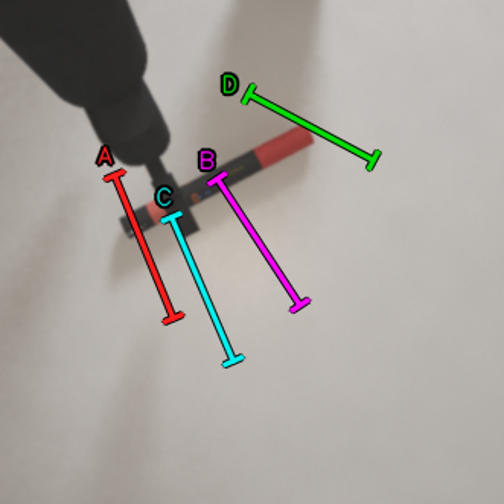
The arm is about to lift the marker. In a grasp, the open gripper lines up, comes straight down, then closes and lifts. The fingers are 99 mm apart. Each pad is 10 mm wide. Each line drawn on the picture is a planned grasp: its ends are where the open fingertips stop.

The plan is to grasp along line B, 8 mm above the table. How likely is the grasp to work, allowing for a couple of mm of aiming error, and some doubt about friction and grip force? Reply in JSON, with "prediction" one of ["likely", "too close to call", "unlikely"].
{"prediction": "unlikely"}
